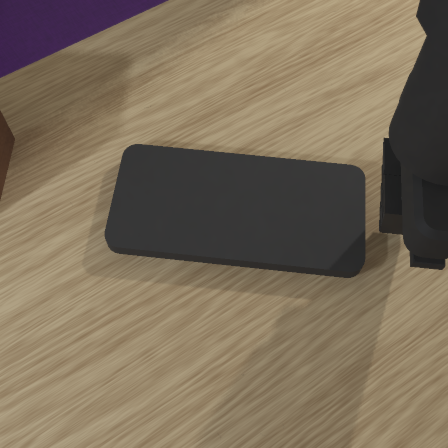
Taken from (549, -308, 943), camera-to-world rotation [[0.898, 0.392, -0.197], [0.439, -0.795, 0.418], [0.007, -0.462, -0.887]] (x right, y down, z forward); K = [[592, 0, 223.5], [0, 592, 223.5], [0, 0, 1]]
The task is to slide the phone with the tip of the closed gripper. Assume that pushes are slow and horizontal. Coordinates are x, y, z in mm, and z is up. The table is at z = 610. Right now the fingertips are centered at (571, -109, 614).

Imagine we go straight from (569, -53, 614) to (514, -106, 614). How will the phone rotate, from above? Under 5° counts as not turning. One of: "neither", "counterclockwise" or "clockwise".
neither
